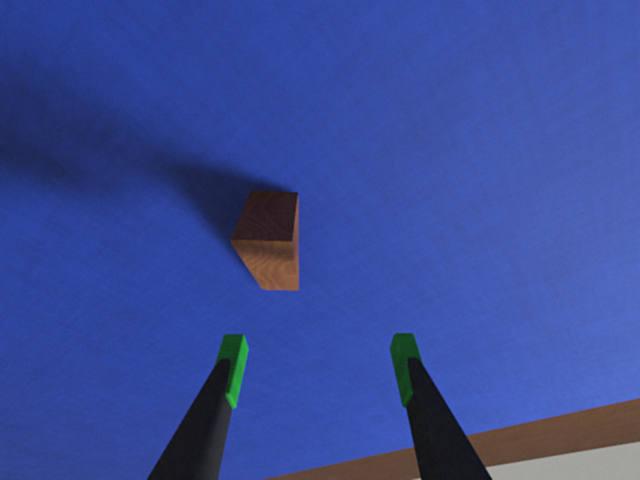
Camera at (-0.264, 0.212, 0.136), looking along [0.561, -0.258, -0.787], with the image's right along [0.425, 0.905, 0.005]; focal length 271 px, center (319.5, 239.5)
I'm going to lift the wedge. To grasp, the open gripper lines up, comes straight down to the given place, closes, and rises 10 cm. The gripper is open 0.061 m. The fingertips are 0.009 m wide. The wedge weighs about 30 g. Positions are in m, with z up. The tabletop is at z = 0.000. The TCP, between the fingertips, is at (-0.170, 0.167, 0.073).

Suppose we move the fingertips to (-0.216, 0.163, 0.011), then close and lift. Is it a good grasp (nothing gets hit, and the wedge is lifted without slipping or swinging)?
No

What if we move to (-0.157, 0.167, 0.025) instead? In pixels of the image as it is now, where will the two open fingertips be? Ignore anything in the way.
(275, 278) and (379, 278)

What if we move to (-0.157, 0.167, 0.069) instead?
(264, 347) and (396, 347)

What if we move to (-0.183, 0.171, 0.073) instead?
(236, 323) and (391, 322)
